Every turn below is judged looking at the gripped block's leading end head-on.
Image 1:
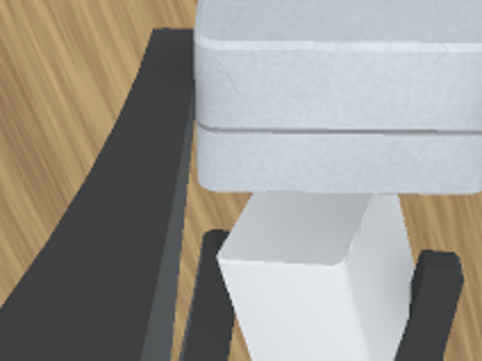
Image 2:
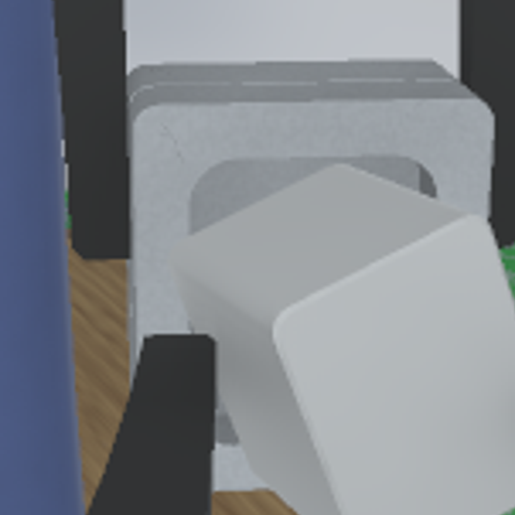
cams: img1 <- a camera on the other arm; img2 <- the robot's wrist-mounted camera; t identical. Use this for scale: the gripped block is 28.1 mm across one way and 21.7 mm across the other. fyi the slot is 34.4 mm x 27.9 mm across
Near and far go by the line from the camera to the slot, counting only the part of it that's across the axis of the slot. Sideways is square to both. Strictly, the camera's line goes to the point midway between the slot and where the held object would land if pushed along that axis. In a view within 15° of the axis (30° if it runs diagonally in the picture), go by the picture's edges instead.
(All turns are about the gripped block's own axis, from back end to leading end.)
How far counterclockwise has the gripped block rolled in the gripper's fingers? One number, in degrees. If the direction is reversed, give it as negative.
-22
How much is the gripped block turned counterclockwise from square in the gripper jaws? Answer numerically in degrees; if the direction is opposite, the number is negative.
-22
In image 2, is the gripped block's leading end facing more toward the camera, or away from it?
Away
